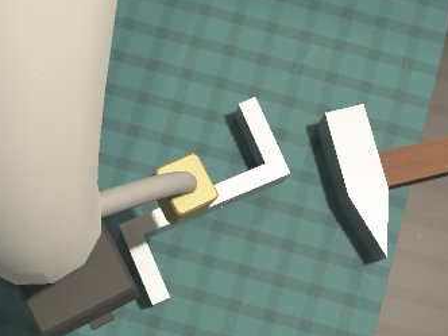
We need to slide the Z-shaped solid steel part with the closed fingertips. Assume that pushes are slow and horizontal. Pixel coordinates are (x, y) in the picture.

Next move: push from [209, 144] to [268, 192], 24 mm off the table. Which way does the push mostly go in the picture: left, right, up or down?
right

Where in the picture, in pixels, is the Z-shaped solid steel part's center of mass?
[203, 202]

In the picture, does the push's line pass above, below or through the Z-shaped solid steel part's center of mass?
Above it

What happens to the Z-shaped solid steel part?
It slides, and turns clockwise by about 15° (seen from above).
